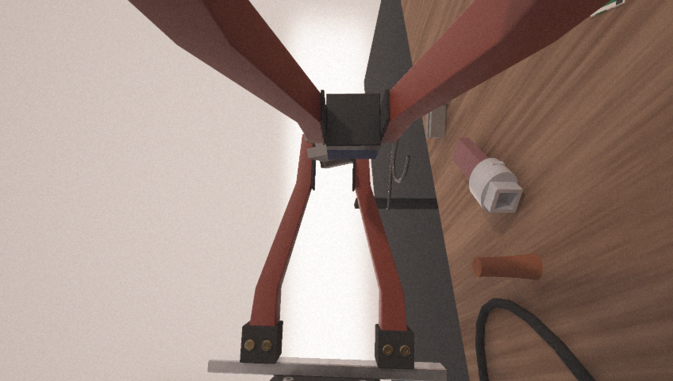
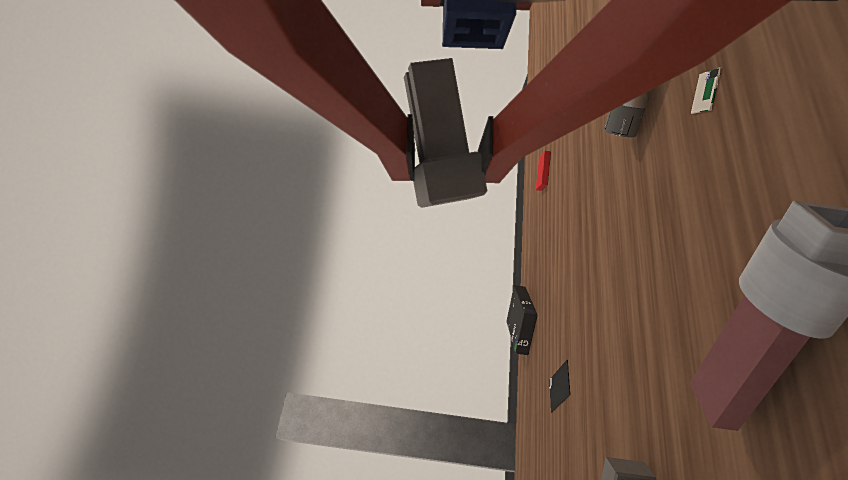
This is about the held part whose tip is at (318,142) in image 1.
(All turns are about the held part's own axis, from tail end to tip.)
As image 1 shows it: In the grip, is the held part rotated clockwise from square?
no
